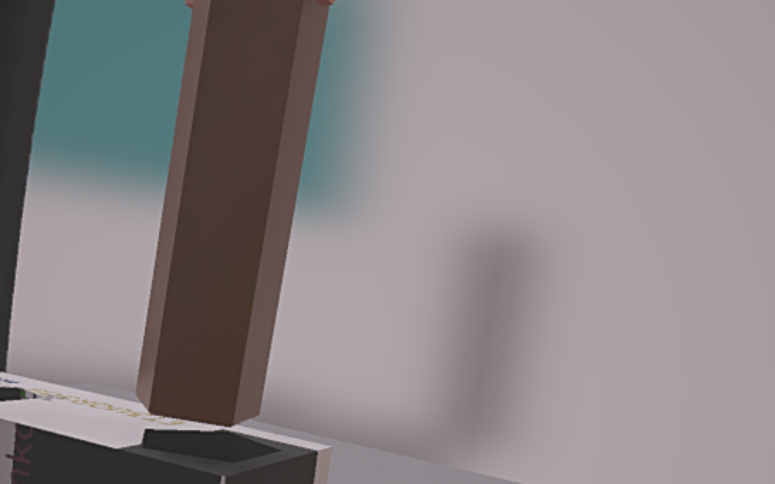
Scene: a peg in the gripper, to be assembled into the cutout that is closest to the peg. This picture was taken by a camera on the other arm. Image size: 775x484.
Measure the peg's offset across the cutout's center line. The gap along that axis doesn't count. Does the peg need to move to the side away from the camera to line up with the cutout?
Yes

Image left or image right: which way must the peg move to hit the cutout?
Image right

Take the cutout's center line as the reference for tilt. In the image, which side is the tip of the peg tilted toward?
Left

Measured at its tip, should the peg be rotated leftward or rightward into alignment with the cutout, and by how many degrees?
Rightward, 3°
